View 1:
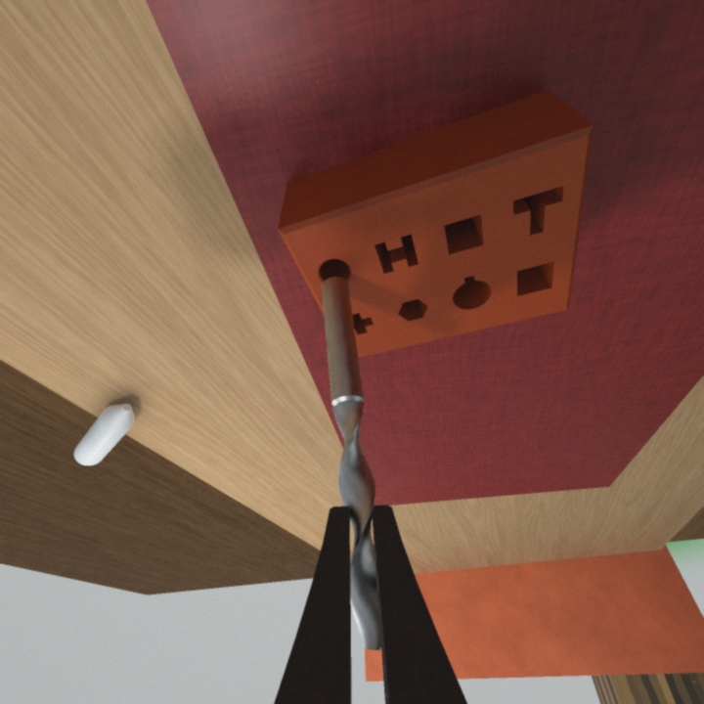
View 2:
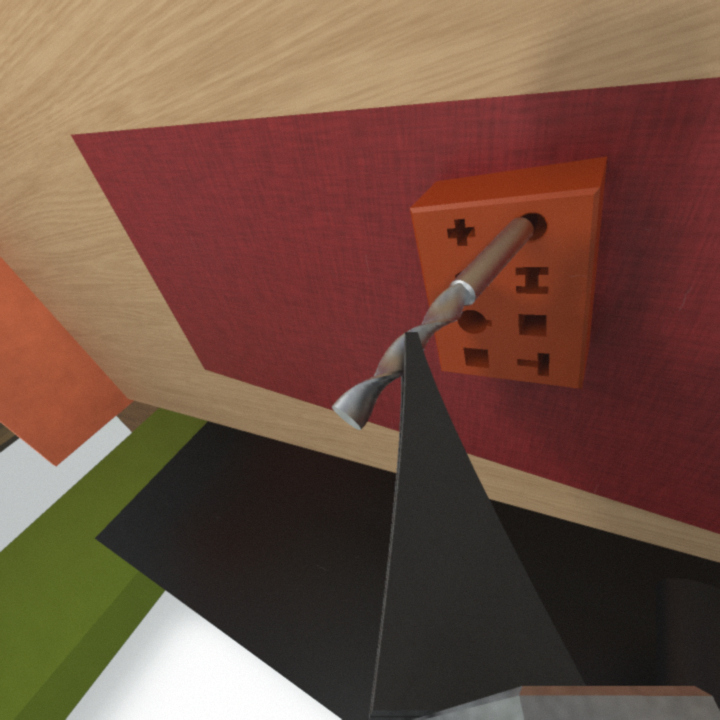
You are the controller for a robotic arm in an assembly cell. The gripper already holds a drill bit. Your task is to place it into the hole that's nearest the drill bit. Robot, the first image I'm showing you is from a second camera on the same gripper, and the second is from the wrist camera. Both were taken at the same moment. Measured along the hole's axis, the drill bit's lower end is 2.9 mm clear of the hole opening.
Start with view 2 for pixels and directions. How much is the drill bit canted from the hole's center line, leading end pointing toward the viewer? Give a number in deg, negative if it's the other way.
+6.3

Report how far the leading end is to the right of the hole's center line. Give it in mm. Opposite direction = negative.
-3.6

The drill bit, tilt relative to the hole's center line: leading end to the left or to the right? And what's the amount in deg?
Right, 10.2 deg

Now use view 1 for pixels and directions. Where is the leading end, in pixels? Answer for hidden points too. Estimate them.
[334, 283]

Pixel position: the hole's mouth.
[334, 272]

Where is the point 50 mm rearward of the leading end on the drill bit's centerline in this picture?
[346, 390]

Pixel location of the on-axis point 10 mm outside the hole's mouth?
[334, 287]

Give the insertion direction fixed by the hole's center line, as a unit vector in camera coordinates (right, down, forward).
[-0.02, -0.75, 0.66]

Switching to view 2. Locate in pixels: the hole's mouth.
[531, 228]

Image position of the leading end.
[521, 228]

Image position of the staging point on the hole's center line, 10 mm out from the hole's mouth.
[526, 237]

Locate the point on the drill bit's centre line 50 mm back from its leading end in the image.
[467, 287]

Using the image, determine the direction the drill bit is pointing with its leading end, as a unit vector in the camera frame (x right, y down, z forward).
[0.62, -0.62, 0.48]

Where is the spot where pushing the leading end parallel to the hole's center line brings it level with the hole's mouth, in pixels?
[523, 225]

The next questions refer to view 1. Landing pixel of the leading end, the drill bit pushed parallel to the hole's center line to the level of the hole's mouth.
[334, 279]
